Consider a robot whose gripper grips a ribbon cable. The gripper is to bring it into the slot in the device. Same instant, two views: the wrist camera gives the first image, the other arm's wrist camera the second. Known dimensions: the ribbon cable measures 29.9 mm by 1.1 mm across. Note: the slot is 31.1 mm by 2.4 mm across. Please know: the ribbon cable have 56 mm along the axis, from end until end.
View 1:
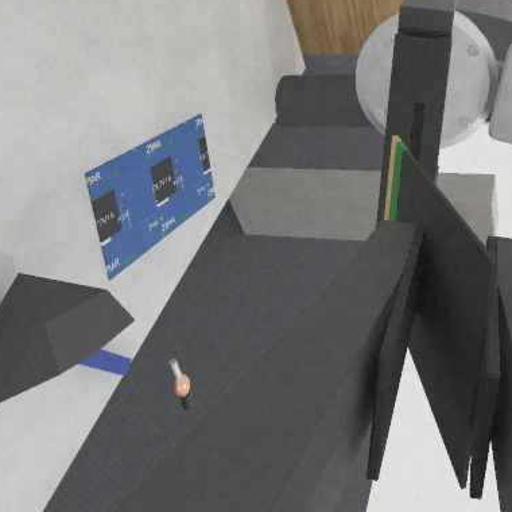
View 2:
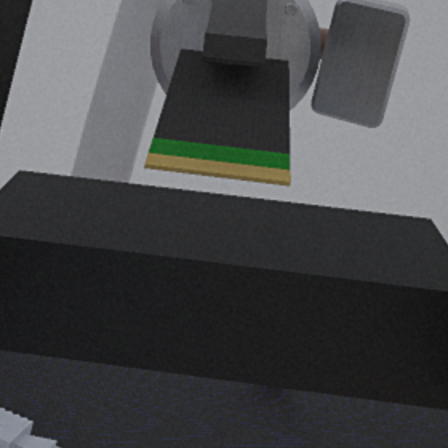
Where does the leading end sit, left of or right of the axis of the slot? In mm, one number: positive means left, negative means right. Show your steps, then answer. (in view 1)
Leading end at (388, 205), slot at (413, 160)
Gap along the axis ≈ 36.5 mm
Pushed straight in, it lands at (401, 156)
Its miss has a component of 12.4 px left
Scale that way ≈ 3.71 px/mm
Offset = 12.4 / 3.71 = 3.3 mm
Final answer: 3.3
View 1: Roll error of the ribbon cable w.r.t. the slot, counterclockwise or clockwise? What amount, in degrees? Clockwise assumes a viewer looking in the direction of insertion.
0°
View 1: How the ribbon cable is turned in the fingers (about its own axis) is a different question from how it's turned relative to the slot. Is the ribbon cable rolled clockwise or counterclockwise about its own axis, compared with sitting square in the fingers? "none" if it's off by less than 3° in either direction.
none
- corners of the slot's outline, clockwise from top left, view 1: (415, 103), (424, 104), (411, 215), (403, 214)
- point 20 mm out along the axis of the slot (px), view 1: (408, 184)
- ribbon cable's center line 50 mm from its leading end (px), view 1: (462, 348)
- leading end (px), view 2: (216, 175)
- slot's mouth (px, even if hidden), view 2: (203, 232)
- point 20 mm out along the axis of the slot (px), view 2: (210, 187)
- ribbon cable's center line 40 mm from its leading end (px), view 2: (230, 83)
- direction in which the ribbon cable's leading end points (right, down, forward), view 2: [-0.12, 0.44, -0.89]
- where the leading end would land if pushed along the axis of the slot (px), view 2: (206, 253)
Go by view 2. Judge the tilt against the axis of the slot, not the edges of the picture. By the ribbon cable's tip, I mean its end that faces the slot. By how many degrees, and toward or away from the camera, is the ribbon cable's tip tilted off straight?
17 degrees, away from the camera.
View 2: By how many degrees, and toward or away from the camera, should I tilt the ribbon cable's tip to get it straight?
17 degrees, toward the camera.
